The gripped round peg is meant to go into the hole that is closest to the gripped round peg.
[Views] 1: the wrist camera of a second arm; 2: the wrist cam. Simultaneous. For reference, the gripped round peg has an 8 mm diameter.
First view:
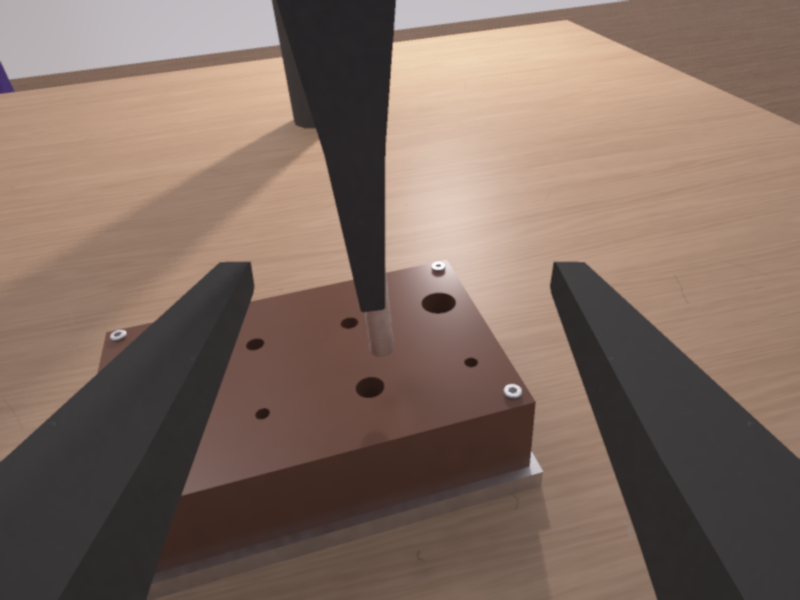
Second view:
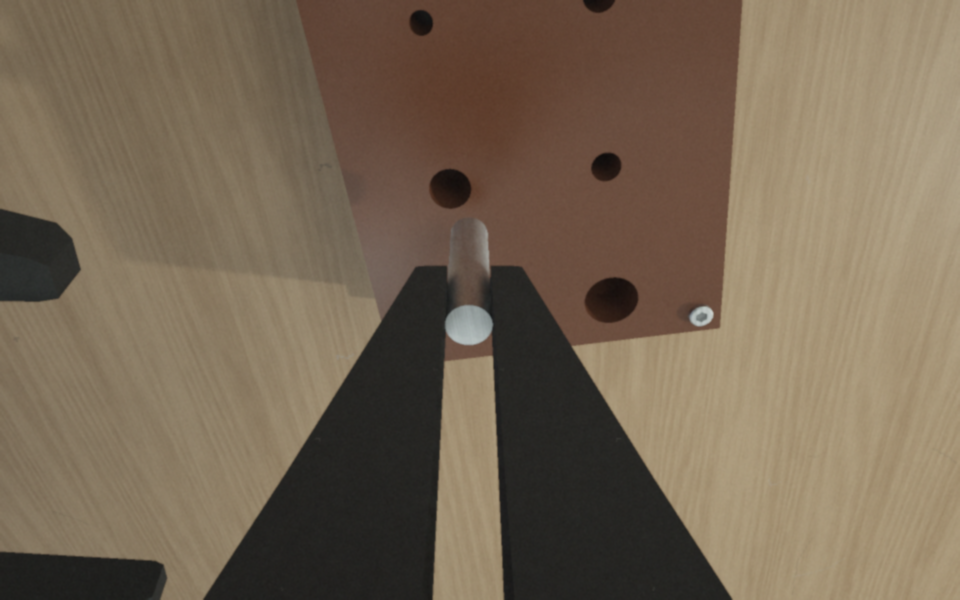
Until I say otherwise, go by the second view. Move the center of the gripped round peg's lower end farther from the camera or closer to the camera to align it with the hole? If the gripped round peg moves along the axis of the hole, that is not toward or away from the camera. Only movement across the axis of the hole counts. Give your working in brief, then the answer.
The second view: tip at (468, 234), hole at (450, 189)
The first view: tip at (382, 348), hole at (370, 387)
Let g be the gap along the axis, d the offset away from the second view's camera, and s the offset to the right in the second view
s ≈ 4.6 mm
In the second view it looks 9.3 mm out along the axis: 0.37 g + 0.93 d - 0.04 s = 9.3
In the first view it looks 11.7 mm out along the axis: 0.71 g - 0.05 d + 0.71 s = 11.7
Solving: g = 12.3 mm, d = 5.3 mm
Final answer: Closer
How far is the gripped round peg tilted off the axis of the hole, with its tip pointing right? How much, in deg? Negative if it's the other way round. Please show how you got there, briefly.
Tip at (468, 234)
30 mm back along its center line: (468, 307)
If it were straight, that would be at (468, 307)
The difference has a component of 0.0 px left
At about 5.65 px/mm, that's 0.0 / 5.65 = 0.0 mm
Its rear end leans asin(0.0 / 30) = 0° that way
Final answer: 0
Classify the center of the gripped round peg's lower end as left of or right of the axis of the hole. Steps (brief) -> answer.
Tip at (468, 234), hole at (450, 189)
Gap along the axis ≈ 12.4 mm
Pushed straight in, it lands at (469, 211)
Its miss has a component of 19.7 px right
Scale that way ≈ 4.31 px/mm
Offset = 19.7 / 4.31 = 4.6 mm
Final answer: Right
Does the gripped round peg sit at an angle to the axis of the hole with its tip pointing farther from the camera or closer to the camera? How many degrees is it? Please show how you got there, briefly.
Tip at (468, 234)
30 mm back along its center line: (468, 307)
If it were straight, that would be at (468, 307)
The difference has a component of 0.0 px closer to the camera
At about 4.79 px/mm, that's 0.0 / 4.79 = 0.0 mm
Its rear end leans asin(0.0 / 30) = 0° that way
Final answer: 0°
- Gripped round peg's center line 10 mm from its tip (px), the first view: (379, 325)
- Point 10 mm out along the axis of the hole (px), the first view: (366, 365)
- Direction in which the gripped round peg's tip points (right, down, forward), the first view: [0.07, 0.80, 0.59]
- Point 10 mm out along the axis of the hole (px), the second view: (448, 206)
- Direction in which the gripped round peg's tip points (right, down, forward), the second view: [0.00, -0.52, 0.85]
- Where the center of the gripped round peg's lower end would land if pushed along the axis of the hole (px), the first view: (385, 375)
